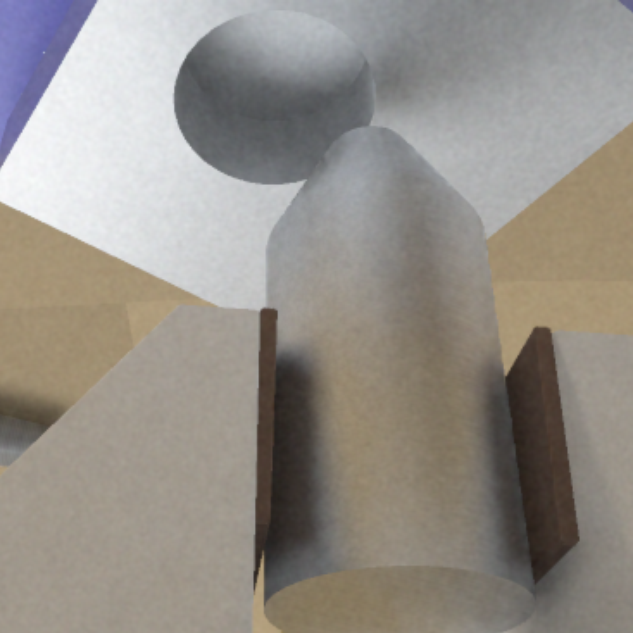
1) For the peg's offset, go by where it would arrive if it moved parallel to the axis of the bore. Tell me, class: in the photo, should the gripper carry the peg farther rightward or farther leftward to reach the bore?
It should carry it farther leftward.
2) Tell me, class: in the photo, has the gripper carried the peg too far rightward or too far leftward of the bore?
It has carried it too far rightward.
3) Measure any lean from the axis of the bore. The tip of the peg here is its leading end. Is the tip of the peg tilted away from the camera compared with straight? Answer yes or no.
no
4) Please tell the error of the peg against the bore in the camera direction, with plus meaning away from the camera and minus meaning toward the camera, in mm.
+2.3 mm
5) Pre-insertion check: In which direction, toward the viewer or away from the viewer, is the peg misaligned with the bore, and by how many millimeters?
Away from the viewer, 2.3 mm
